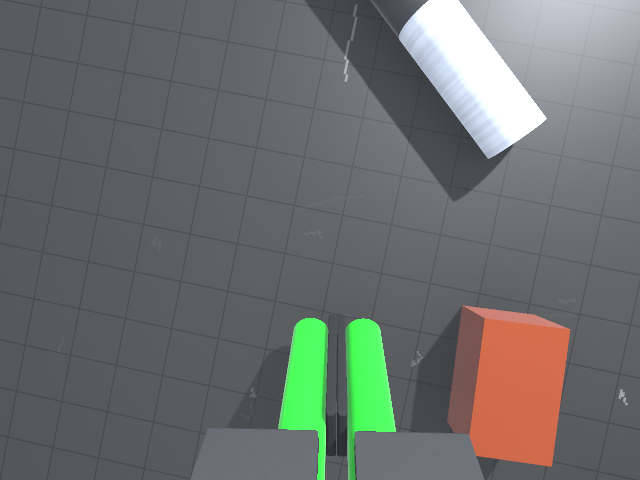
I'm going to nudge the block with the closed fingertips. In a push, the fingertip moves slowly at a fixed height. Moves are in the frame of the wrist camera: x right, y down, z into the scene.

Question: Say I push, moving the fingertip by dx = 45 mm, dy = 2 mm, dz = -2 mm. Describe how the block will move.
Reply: It slides, and turns clockwise by about 45° (seen from above).
